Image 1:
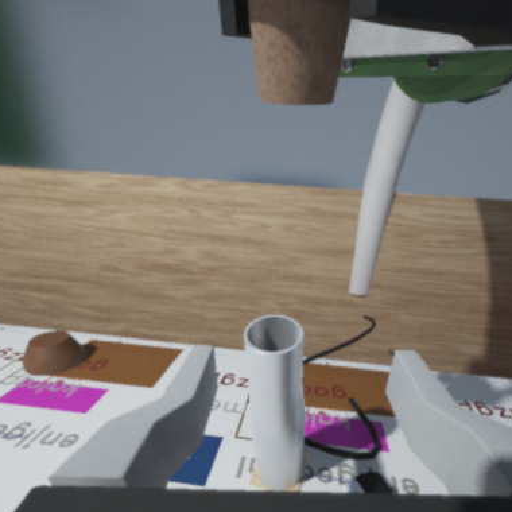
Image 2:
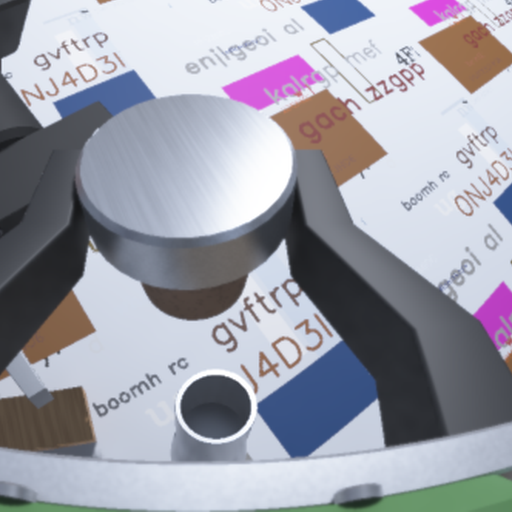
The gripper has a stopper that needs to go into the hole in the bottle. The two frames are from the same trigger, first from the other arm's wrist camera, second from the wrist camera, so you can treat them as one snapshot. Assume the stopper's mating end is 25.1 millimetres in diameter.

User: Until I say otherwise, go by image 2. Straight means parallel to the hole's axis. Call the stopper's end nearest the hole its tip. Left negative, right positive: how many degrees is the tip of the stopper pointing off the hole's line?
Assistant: 3°
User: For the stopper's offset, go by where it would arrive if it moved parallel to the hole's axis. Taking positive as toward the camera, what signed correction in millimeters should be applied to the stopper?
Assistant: -5.0 mm
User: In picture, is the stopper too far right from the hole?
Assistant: No
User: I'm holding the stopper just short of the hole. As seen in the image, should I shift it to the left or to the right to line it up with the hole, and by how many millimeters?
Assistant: To the right, 8.6 mm
